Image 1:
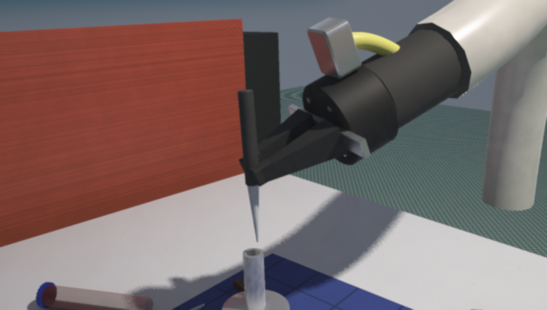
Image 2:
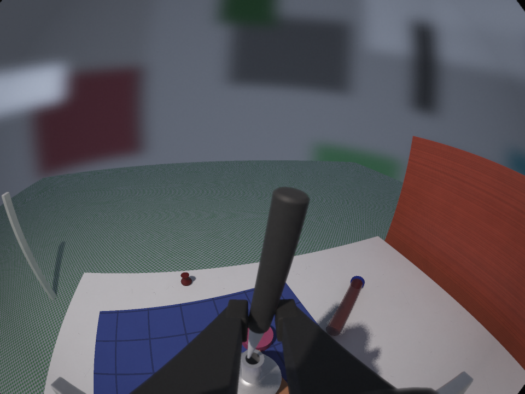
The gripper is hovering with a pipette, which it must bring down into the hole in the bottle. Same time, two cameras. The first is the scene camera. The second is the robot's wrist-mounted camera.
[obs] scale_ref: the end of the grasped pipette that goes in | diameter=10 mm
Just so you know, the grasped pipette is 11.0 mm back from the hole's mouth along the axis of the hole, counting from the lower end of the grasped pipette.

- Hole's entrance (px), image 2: [252, 358]
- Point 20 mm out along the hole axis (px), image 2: [253, 348]
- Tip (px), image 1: [257, 241]

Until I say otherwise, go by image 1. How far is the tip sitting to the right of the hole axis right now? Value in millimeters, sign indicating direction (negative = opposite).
4.5
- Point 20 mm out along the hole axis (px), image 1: [251, 231]
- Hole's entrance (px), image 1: [253, 252]

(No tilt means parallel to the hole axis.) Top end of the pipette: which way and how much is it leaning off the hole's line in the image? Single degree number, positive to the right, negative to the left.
-2°

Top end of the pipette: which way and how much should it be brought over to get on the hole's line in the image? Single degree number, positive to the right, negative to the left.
2°
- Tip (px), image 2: [248, 357]
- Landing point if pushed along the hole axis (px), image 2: [248, 362]

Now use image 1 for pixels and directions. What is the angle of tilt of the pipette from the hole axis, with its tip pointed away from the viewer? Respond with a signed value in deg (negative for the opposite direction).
-5

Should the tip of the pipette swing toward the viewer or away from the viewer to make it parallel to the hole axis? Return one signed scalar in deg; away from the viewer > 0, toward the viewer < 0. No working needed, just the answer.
5
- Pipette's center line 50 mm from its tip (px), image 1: [253, 184]
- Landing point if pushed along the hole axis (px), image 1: [258, 253]
